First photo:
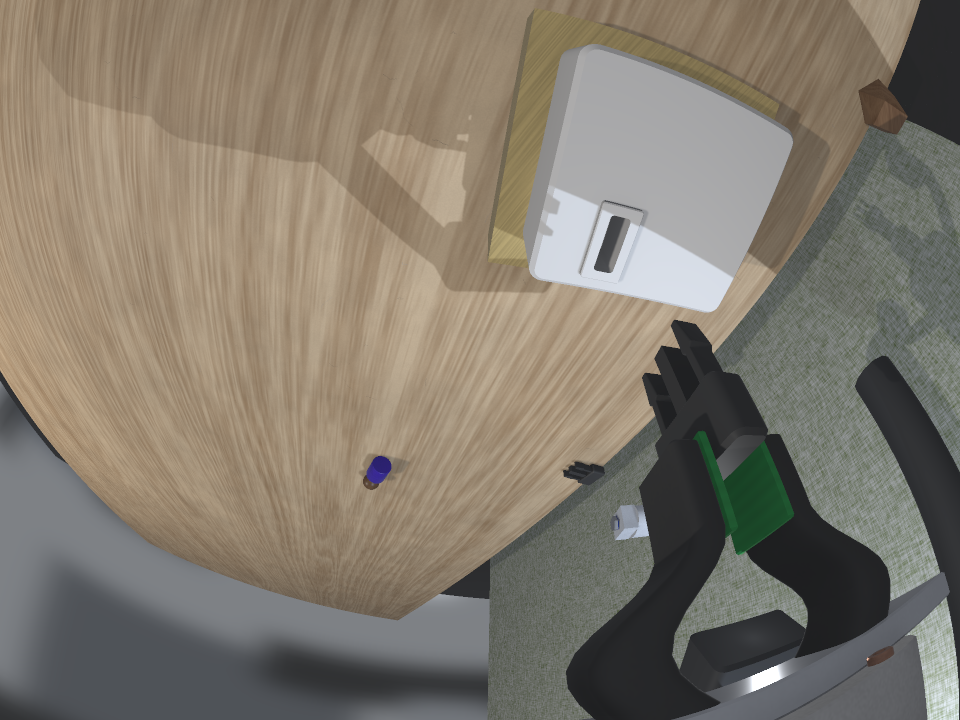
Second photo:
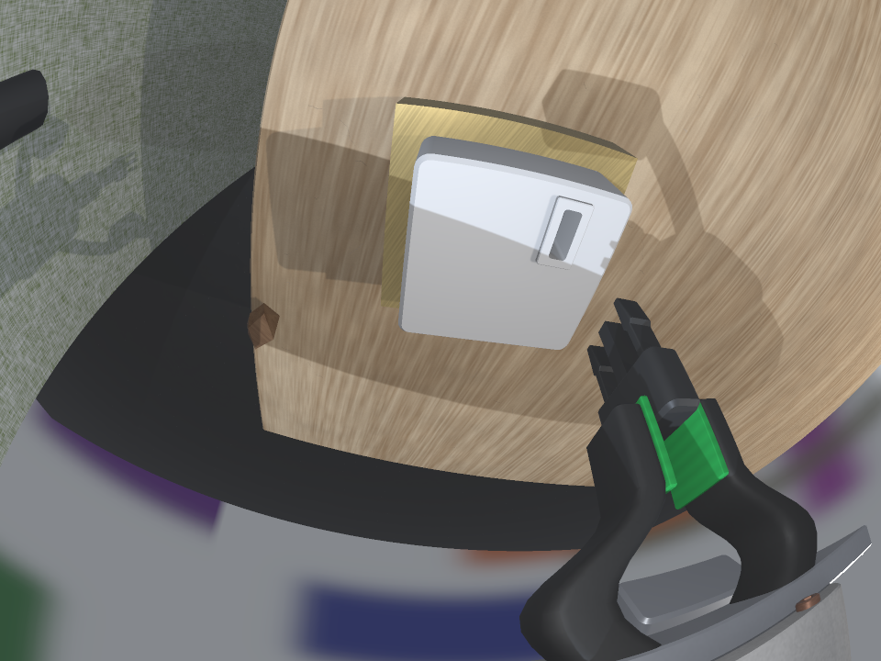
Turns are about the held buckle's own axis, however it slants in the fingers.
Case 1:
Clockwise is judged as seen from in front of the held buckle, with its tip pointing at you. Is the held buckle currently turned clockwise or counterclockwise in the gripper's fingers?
counterclockwise
